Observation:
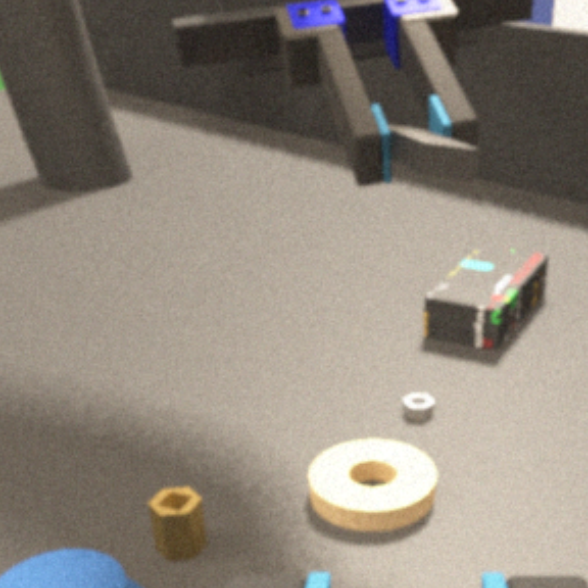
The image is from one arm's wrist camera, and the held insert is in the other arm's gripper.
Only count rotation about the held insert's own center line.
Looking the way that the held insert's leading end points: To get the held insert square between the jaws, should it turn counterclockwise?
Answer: No
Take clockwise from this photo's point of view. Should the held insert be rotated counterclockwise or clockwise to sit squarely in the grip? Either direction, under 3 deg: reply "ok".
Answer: Counterclockwise
